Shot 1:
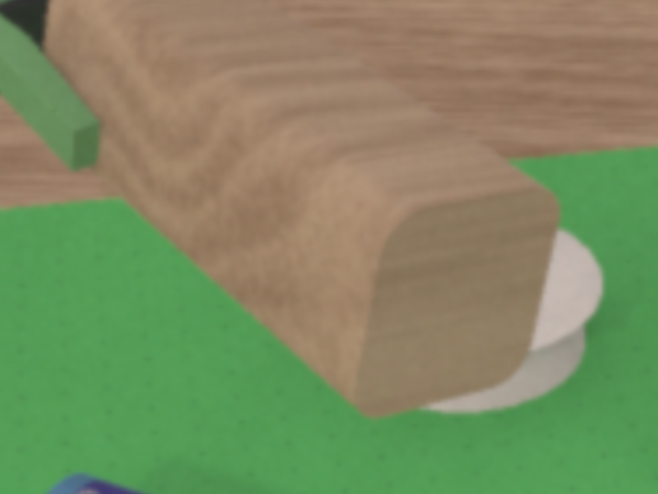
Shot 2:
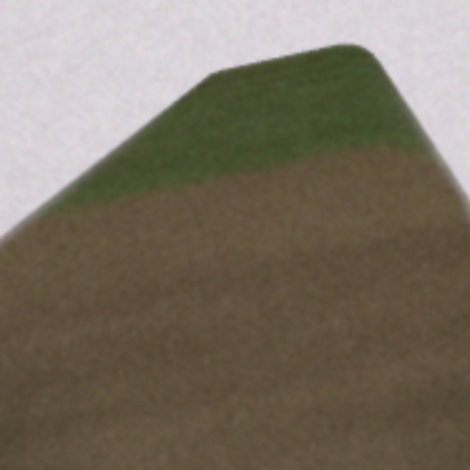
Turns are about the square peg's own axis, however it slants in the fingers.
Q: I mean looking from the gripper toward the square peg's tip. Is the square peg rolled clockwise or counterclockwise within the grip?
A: counterclockwise
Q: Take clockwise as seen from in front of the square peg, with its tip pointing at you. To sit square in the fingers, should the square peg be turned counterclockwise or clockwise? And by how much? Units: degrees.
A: 12.2° counterclockwise
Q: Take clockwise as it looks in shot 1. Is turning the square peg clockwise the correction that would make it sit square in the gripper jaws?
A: no
